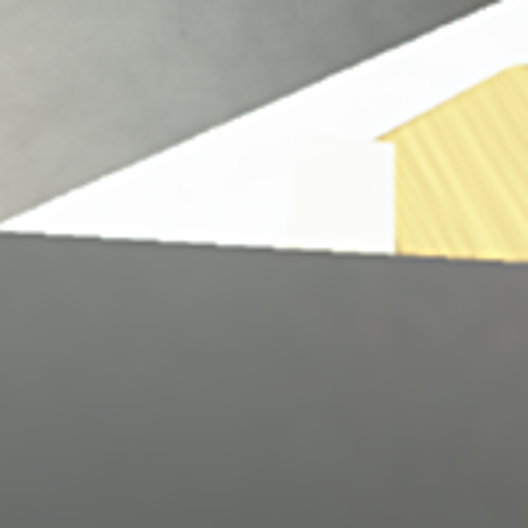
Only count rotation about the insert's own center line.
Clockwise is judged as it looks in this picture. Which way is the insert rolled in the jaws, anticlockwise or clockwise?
Clockwise
